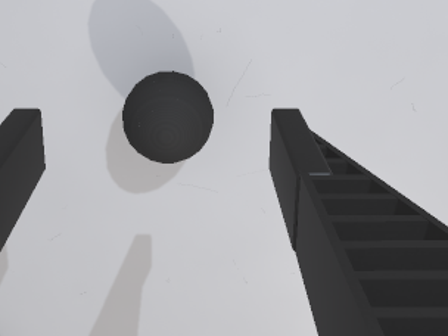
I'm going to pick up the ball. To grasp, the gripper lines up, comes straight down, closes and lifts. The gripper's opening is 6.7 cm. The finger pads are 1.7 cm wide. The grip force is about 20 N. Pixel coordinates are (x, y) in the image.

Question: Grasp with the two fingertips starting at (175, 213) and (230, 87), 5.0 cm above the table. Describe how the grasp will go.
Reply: The fingers miss it, and close on air.
